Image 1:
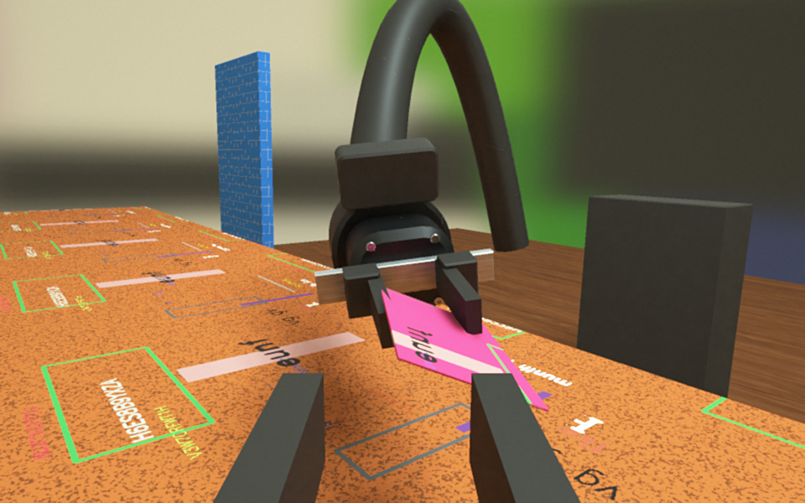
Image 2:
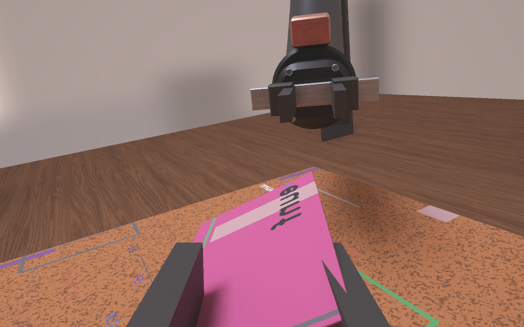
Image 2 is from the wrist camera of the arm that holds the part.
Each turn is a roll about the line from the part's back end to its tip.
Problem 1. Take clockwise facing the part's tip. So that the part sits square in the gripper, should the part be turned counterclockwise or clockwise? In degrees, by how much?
28° counterclockwise

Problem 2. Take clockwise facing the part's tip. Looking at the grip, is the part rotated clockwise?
yes

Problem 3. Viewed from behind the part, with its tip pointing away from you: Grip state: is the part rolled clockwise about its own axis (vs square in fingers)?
no

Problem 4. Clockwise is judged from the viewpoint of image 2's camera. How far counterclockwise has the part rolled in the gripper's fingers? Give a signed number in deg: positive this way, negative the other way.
28
